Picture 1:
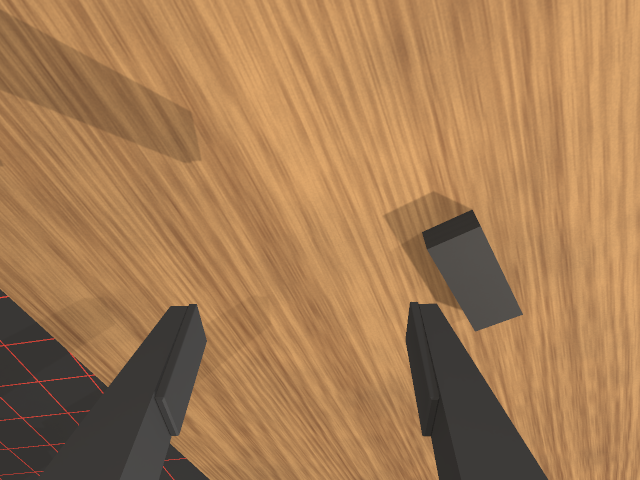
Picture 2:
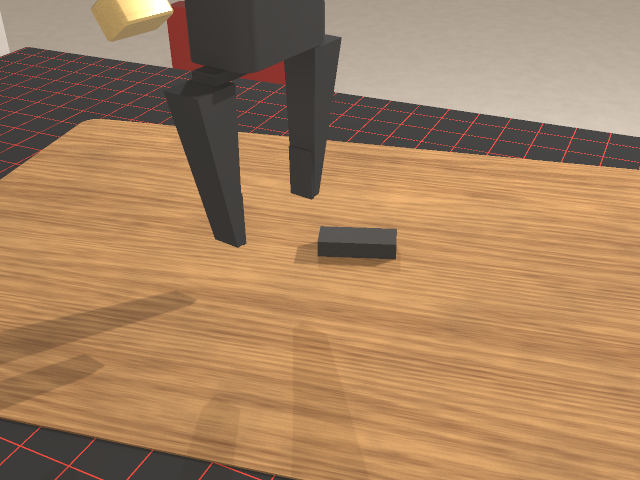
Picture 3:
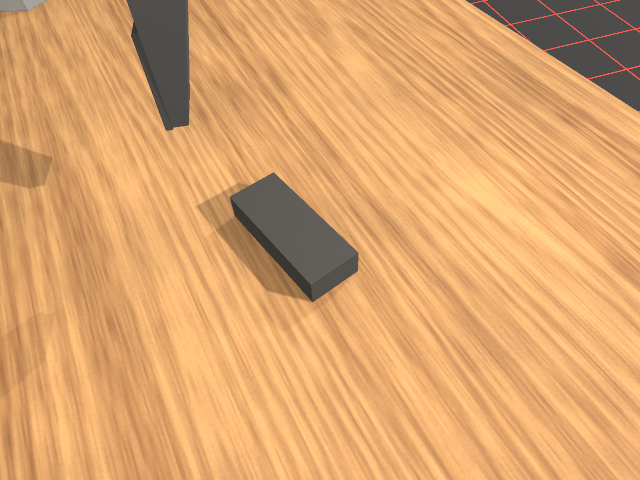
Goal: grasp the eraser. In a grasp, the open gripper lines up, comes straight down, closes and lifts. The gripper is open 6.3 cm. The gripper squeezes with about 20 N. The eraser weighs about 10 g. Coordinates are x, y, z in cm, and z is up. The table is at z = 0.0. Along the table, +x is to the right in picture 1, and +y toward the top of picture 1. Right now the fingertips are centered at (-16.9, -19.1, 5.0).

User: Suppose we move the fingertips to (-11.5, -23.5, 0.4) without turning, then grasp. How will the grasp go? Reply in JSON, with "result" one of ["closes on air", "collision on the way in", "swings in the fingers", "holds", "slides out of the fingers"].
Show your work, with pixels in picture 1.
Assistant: Open fingertips: (360, 314) and (502, 313)
Their height above the table: 0.4 cm
Way in: a finger hits the eraser at (516, 313).
Answer: {"result": "collision on the way in"}
